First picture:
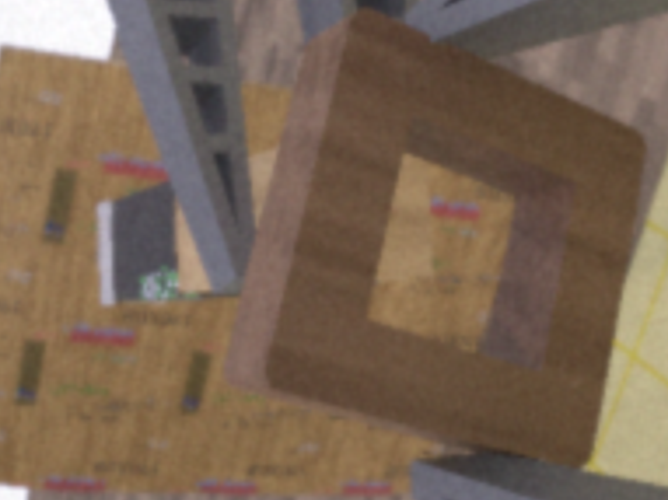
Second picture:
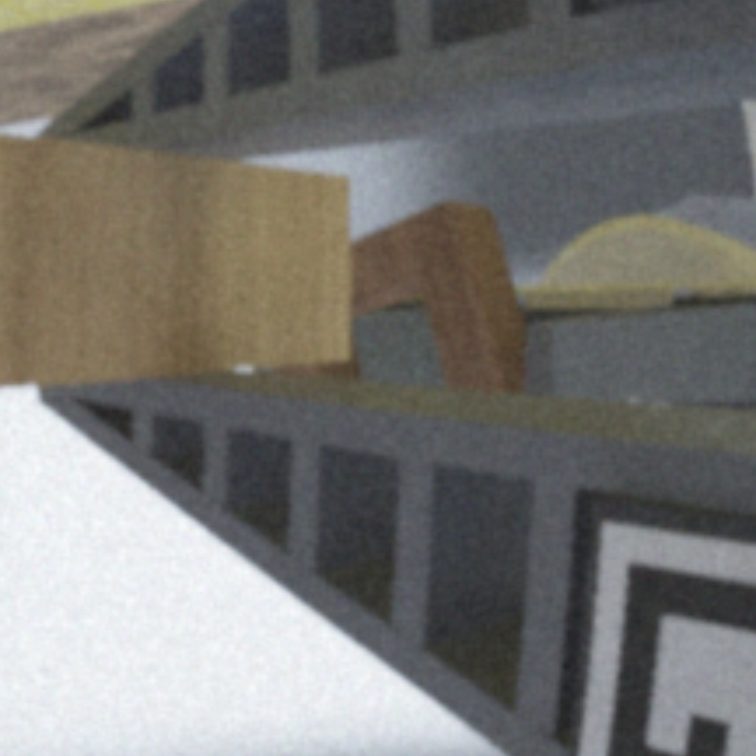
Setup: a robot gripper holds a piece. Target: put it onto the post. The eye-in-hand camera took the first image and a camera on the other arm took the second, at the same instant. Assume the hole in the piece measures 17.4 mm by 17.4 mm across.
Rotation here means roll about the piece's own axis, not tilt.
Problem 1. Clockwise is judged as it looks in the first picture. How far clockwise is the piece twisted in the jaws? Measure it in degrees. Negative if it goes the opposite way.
+17
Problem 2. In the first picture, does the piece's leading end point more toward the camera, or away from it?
Away
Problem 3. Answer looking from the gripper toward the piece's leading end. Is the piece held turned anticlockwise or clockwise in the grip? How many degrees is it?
Clockwise, 17 degrees
